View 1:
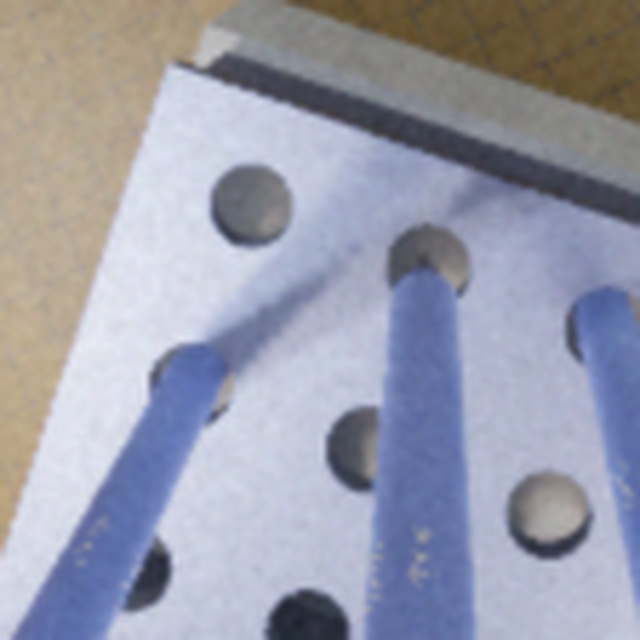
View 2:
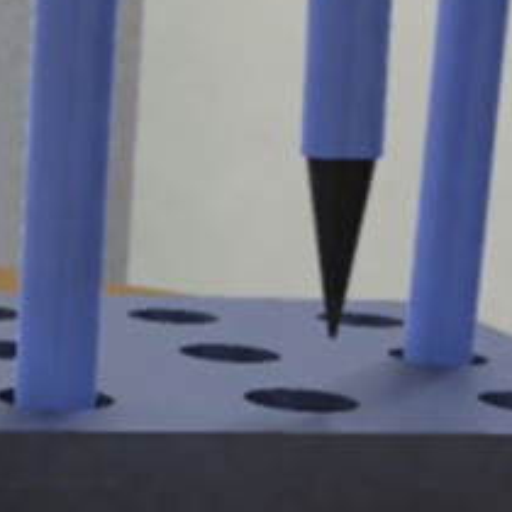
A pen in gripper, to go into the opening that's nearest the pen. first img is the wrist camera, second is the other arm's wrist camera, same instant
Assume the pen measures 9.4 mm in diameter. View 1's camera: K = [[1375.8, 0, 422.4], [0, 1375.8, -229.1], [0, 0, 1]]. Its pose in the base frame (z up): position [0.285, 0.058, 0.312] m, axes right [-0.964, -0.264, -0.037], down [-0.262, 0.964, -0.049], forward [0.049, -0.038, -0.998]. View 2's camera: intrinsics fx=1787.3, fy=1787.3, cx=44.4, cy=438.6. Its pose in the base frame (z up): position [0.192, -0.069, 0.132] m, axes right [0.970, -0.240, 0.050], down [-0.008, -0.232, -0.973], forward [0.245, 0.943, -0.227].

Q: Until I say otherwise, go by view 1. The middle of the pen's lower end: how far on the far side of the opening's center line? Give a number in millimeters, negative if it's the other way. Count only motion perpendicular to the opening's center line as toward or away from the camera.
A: -4.4
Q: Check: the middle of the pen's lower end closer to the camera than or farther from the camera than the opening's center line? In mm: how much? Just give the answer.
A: 4.4 mm closer
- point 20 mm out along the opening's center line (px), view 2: (315, 232)
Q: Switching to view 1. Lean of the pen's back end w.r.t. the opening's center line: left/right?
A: right
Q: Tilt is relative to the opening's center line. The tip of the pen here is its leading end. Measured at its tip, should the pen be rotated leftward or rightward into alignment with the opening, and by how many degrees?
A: Rightward, 1.9°
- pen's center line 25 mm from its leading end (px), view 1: (424, 315)
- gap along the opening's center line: 8.3 mm
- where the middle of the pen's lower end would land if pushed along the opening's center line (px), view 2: (326, 407)
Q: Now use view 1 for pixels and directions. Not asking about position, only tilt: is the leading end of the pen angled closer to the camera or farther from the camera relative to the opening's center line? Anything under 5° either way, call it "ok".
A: ok
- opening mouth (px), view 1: (428, 268)
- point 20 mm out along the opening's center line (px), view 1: (423, 311)
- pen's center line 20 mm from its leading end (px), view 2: (341, 164)
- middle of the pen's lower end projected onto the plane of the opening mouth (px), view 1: (426, 240)
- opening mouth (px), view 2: (301, 400)
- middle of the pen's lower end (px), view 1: (424, 255)
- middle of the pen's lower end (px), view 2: (332, 337)
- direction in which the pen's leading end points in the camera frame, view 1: [0.01, 0.03, 1.00]
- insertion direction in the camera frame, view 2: [-0.05, 0.97, 0.23]
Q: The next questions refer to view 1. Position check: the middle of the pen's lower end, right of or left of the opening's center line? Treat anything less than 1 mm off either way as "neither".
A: neither
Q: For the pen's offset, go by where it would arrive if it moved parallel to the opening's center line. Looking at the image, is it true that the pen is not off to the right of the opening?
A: Yes
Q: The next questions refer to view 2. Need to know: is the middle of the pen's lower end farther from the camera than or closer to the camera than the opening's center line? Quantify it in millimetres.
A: 3.3 mm closer
